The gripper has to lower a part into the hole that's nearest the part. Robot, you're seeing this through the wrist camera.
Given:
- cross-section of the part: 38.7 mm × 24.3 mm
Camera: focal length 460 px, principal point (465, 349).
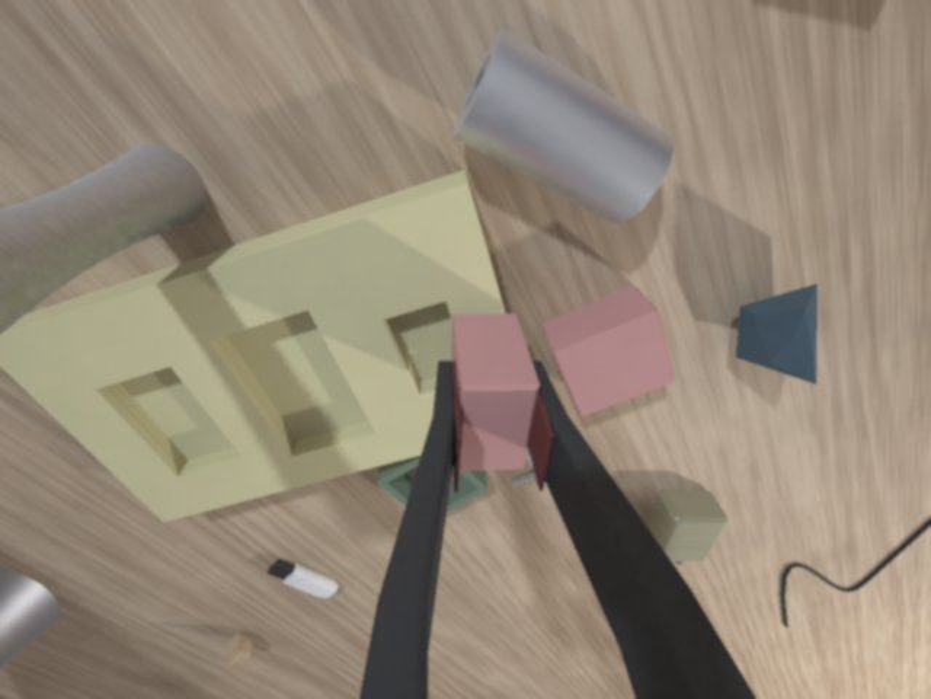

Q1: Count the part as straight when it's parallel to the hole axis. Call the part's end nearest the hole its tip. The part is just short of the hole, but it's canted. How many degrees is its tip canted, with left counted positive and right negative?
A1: +2°
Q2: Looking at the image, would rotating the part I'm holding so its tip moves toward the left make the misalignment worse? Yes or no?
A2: Yes
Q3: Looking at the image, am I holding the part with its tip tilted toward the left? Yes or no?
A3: Yes
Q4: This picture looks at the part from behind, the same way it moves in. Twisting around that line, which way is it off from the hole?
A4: Clockwise.
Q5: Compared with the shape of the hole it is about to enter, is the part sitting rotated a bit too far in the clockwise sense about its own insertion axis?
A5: Yes
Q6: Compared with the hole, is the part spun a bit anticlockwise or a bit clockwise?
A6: clockwise
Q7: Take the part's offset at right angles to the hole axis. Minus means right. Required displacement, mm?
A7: 19.6 mm
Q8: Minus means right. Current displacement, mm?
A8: -19.6 mm
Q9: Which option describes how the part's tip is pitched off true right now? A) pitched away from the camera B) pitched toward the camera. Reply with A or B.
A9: B
